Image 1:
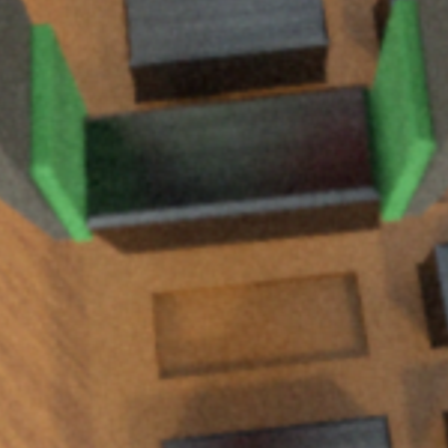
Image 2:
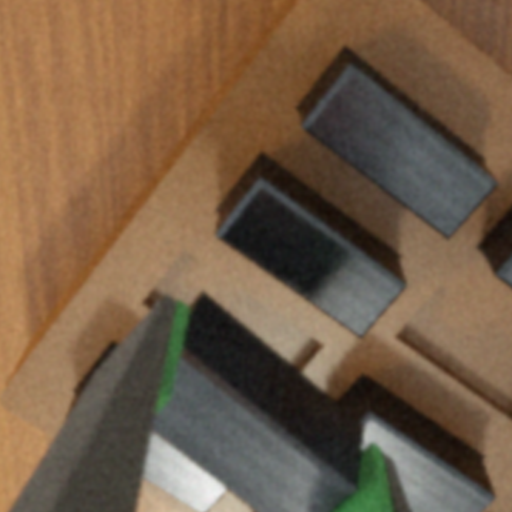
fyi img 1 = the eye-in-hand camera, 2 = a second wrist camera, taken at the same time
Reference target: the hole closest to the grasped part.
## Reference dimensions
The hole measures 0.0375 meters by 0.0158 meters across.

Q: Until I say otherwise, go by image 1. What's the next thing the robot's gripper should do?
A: Tilt the grasped part's back end 7° right and 5° up in the image, pivoting on its leading end. Roll it 3° counterclockwise, as seen from its back end. Shift the grasped part 0.002 m right and 0.011 m down in the image. Then slide it straight in.
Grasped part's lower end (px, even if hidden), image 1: (247, 194)
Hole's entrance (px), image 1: (259, 324)
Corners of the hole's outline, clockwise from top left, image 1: (151, 293), (356, 269), (370, 356), (158, 380)
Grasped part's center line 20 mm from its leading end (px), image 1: (225, 155)
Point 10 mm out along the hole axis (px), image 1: (259, 313)
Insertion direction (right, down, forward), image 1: [0.03, 0.30, 0.96]
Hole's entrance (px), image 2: (234, 325)
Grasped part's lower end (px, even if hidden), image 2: (259, 383)
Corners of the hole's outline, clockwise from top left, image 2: (184, 248), (324, 345), (280, 396), (140, 303)
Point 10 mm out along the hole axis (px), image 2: (231, 347)
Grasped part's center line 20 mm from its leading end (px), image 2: (237, 448)
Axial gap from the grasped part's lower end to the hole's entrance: 0.040 m
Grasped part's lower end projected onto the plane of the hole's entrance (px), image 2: (263, 286)
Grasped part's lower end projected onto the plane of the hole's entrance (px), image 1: (249, 264)
